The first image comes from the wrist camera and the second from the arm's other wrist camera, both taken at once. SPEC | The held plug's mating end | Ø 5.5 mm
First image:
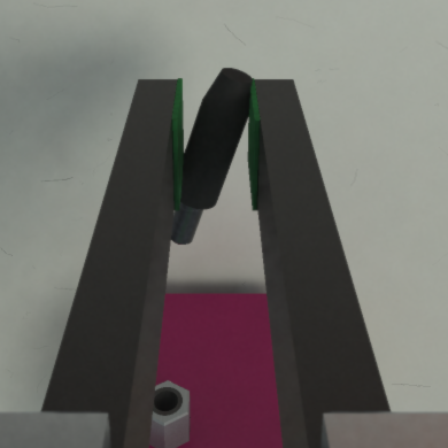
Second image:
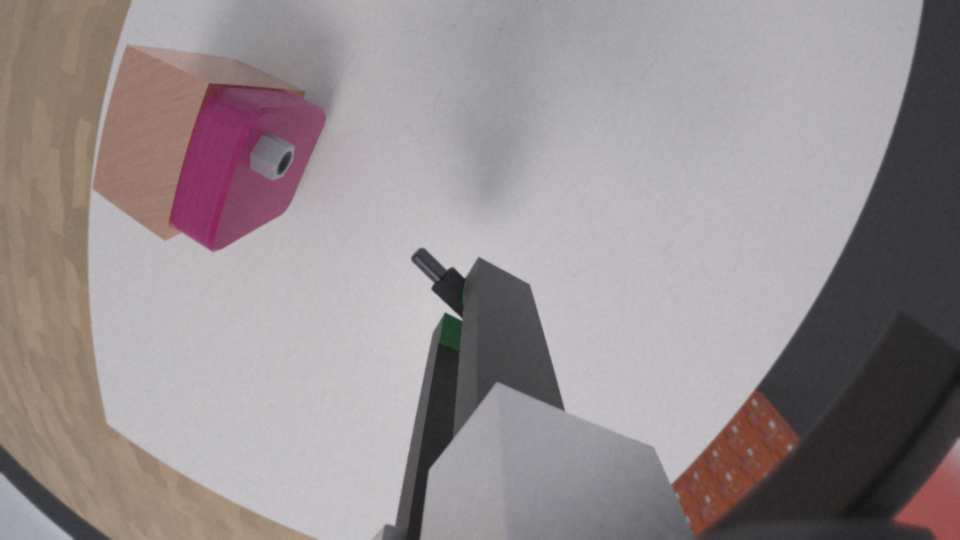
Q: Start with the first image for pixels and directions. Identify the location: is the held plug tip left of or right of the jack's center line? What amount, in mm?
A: right, 4.0 mm
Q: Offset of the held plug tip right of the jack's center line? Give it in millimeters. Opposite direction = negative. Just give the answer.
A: 4.0
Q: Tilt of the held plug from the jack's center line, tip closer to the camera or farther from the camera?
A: farther
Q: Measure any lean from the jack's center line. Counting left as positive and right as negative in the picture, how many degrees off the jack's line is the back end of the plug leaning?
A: -17.4°
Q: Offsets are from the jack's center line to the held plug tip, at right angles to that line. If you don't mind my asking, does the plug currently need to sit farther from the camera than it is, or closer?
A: farther
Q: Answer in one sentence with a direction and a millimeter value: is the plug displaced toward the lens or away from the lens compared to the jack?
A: It is displaced 3.0 mm toward the lens.
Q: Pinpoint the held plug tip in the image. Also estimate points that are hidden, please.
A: (179, 238)
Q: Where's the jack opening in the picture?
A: (165, 401)
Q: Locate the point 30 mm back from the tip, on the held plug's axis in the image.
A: (223, 112)
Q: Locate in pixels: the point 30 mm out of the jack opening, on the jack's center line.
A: (162, 299)
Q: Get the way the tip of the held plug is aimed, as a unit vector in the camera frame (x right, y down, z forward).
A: [-0.30, 0.89, 0.34]
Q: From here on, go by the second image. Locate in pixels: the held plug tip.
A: (415, 252)
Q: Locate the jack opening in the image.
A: (284, 163)
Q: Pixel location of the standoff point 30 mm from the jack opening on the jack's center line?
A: (369, 208)
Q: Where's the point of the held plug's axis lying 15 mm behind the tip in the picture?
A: (451, 287)
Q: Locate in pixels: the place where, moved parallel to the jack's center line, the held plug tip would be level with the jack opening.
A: (275, 177)
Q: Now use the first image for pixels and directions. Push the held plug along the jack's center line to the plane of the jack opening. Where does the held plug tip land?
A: (183, 410)
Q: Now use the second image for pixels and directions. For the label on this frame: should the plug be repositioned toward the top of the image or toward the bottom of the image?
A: Top
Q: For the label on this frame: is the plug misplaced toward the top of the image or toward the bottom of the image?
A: Bottom
